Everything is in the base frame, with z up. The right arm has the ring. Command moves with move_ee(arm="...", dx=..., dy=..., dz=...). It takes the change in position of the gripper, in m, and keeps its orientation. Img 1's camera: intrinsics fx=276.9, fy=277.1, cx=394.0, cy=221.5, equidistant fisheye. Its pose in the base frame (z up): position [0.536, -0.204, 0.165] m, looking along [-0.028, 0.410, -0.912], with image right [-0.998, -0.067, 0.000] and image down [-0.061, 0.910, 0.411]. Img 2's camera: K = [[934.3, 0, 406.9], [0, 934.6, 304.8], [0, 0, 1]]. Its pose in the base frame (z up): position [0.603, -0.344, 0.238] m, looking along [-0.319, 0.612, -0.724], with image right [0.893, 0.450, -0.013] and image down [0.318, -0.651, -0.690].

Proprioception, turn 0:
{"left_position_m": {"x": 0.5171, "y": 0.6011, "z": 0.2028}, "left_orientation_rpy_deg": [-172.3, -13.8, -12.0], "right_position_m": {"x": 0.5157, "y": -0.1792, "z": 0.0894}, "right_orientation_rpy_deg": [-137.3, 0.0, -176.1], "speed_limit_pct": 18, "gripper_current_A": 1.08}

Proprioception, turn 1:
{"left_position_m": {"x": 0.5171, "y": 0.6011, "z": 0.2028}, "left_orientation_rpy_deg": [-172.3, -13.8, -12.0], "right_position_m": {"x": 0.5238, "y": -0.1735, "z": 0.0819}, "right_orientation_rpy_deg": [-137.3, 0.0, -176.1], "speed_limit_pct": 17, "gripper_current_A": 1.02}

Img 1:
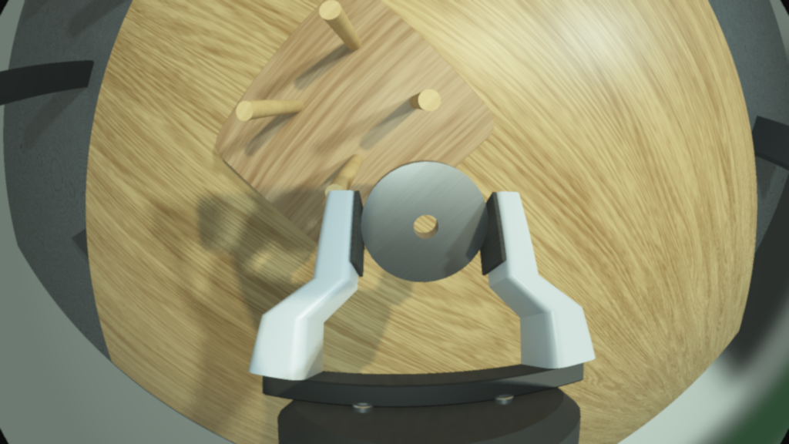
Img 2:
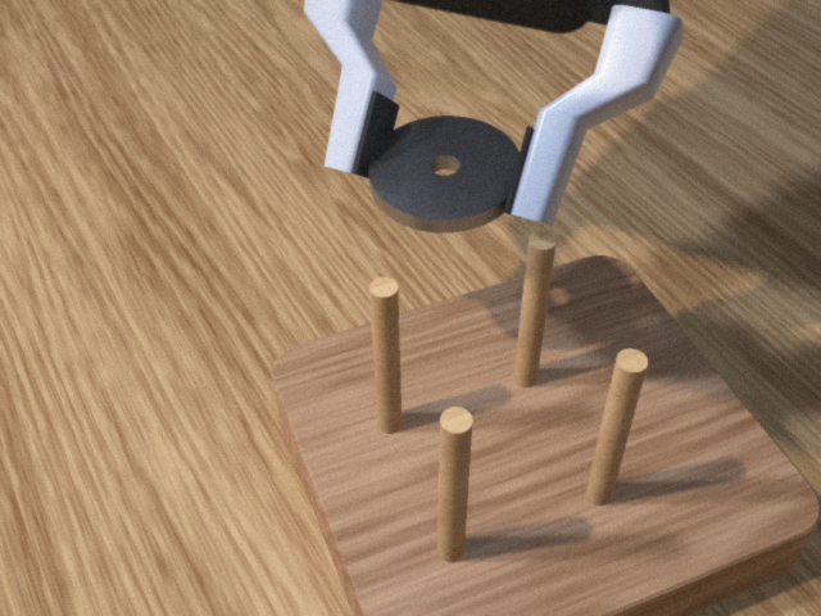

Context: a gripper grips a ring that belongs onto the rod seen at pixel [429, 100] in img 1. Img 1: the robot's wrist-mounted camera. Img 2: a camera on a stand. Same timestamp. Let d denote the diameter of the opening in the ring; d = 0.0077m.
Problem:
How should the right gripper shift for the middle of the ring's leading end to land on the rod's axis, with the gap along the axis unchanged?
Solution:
move_ee(arm="right", dx=0.0016, dy=-0.0379, dz=0.0000)
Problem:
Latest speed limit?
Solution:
17%
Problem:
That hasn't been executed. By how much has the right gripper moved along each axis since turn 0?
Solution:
{"x": 0.0081, "y": 0.0057, "z": -0.0075}
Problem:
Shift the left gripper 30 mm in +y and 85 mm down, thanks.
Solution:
move_ee(arm="left", dx=0.0000, dy=0.0300, dz=-0.0850)
